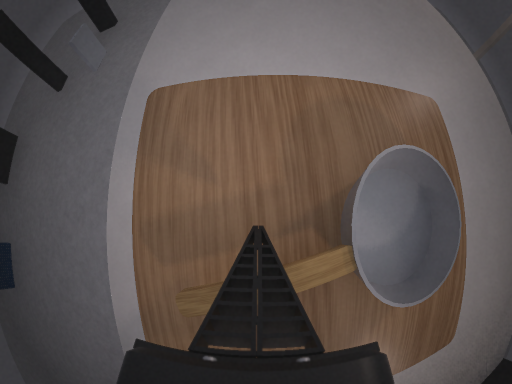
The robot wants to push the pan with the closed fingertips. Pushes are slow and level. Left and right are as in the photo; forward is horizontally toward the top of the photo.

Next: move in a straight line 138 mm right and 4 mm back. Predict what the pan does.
It slides along with almost no turn.

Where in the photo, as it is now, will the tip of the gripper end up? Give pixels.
(407, 228)

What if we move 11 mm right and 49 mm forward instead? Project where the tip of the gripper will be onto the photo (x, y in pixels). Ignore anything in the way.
(272, 168)
